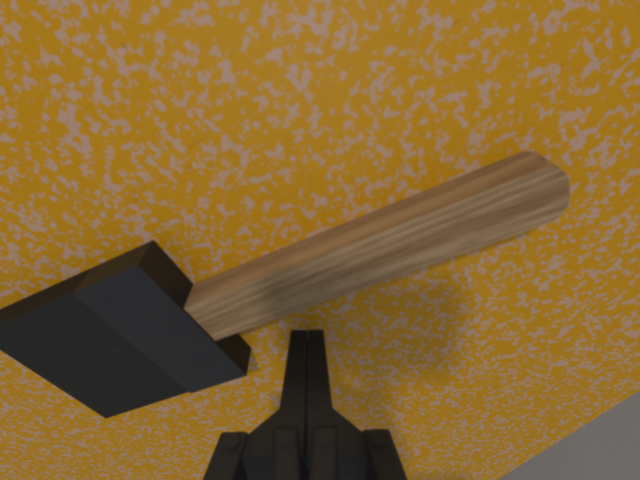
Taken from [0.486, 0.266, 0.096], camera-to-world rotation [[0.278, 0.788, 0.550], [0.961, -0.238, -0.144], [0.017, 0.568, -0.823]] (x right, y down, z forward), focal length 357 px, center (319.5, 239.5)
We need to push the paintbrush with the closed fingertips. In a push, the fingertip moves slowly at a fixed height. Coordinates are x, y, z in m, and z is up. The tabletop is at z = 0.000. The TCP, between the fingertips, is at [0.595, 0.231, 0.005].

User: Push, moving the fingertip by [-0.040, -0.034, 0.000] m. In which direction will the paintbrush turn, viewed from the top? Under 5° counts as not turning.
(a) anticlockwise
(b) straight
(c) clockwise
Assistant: a

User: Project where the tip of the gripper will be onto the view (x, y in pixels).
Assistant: [179, 296]
